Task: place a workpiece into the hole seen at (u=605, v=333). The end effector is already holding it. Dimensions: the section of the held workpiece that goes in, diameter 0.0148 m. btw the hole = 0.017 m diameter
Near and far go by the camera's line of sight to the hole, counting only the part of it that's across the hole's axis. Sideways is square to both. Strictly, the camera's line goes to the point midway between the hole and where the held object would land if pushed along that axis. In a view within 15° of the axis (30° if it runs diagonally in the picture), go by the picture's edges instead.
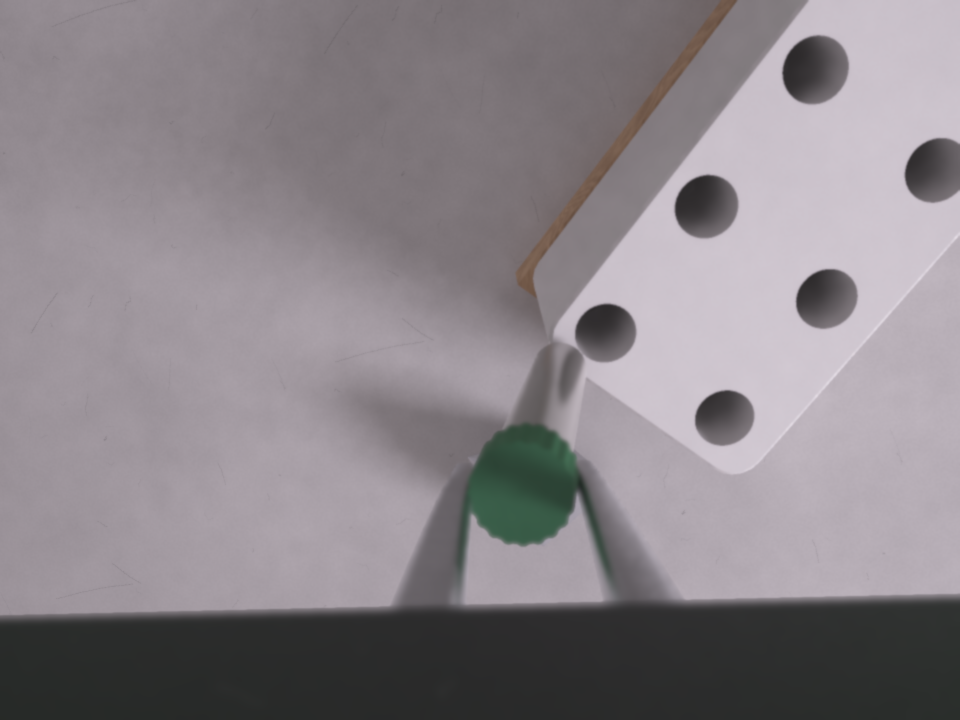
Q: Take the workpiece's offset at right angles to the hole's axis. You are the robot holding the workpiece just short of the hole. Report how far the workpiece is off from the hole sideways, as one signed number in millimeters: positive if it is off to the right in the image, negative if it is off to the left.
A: -15.0 mm

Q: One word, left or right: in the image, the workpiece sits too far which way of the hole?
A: left

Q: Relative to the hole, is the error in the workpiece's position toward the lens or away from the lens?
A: Away from the lens

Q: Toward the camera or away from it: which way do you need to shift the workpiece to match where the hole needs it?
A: Toward

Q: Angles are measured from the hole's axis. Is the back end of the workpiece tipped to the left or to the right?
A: left

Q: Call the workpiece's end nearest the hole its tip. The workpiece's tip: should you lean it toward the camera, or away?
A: toward

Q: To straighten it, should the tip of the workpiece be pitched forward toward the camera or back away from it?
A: The tip should be pitched forward toward the camera.
